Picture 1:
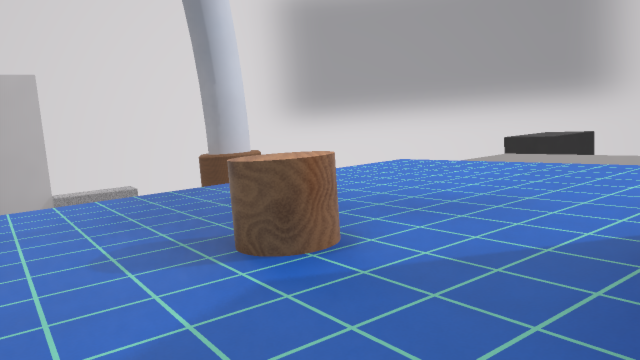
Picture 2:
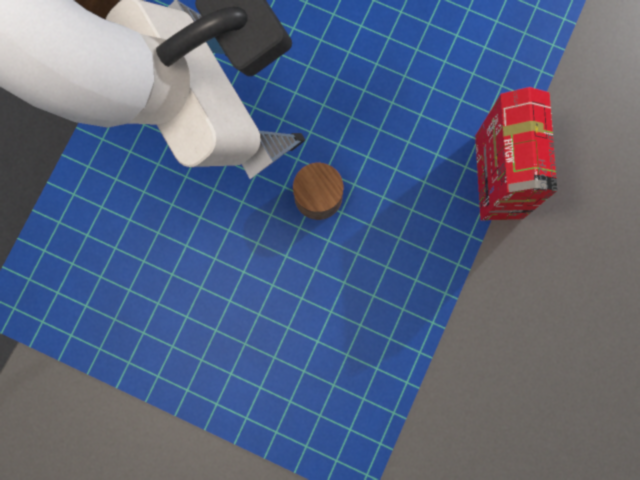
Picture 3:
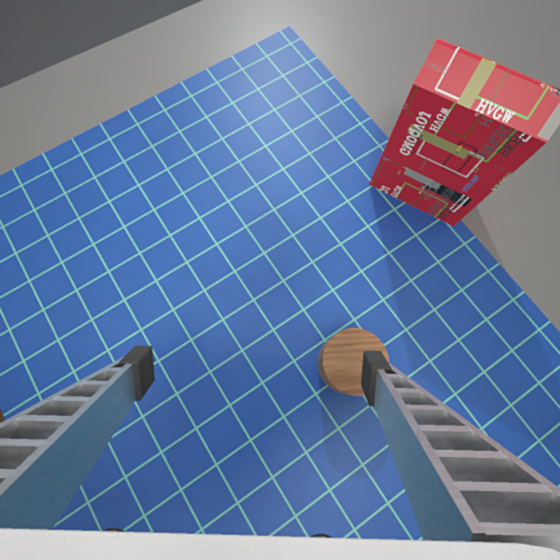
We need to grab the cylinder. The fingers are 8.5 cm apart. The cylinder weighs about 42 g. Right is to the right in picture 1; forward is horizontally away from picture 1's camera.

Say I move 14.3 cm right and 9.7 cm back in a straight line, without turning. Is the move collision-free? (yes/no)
yes
